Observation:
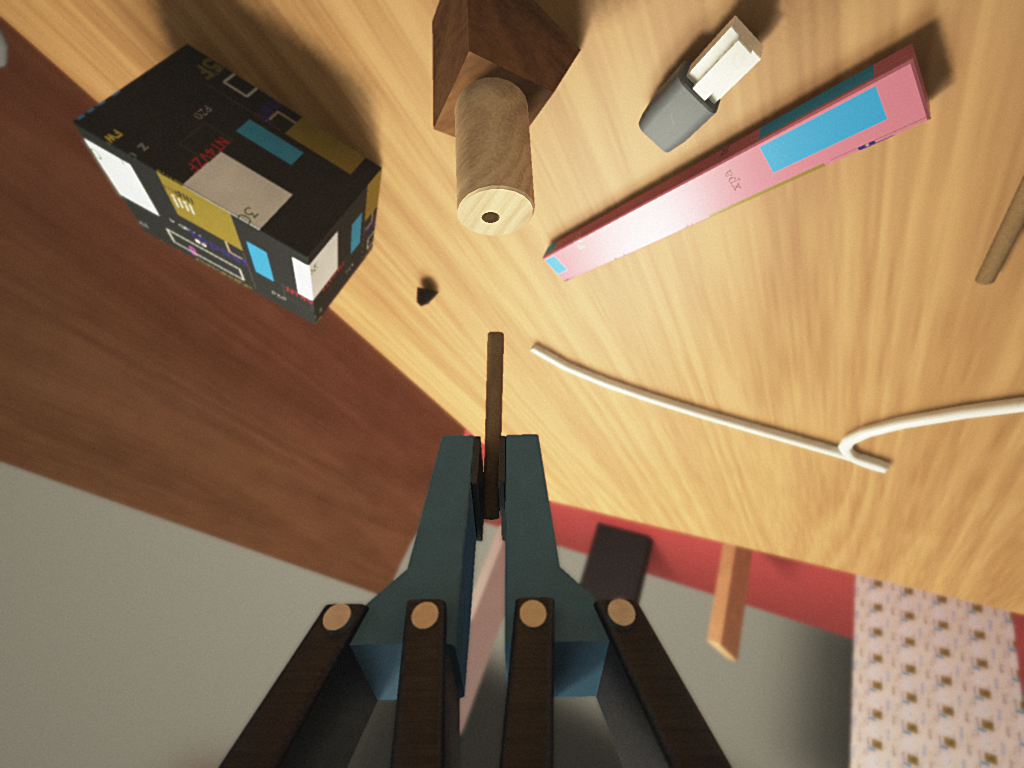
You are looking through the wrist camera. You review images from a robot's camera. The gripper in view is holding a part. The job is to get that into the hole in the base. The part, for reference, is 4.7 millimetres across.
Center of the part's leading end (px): [495, 332]

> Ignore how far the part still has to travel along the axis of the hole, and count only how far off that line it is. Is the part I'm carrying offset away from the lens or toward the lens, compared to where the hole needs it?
It's offset away from the lens.

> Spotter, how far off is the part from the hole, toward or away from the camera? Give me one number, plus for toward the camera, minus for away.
-4 mm
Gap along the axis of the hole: 34 mm
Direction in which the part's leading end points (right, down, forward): [0.03, -1.00, 0.01]
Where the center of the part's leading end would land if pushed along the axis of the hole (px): [491, 225]

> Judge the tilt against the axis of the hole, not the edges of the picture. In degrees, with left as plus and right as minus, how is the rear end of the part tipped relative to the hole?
+4°

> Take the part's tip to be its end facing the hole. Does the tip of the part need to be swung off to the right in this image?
No.
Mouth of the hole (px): [490, 217]

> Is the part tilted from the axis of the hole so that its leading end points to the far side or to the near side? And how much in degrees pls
12 degrees to the near side

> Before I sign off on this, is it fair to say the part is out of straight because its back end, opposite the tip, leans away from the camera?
Yes
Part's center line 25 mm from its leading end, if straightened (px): [499, 421]
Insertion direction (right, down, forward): [-0.05, -0.97, 0.22]
